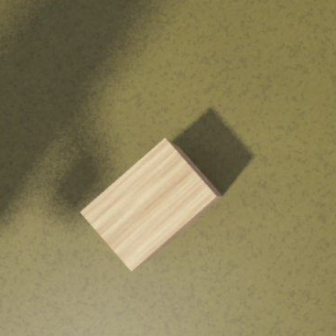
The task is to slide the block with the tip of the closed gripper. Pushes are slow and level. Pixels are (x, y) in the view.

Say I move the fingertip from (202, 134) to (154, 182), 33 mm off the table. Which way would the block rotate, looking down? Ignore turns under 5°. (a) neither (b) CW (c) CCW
c
